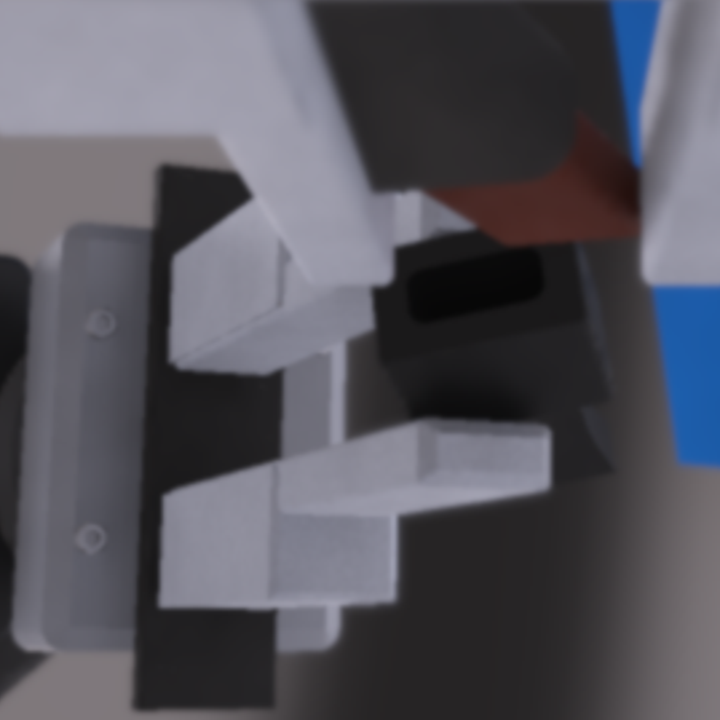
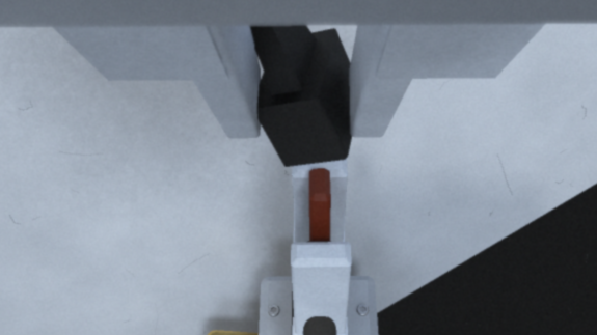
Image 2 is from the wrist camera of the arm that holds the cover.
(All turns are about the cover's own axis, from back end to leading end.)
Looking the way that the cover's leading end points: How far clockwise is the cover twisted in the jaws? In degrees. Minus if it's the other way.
12

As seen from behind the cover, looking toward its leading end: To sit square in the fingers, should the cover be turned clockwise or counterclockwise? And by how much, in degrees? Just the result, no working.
counterclockwise, 12°

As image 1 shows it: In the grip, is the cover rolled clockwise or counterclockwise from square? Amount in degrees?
counterclockwise, 12°

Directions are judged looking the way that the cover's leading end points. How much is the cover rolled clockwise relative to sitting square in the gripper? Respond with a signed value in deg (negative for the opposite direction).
12
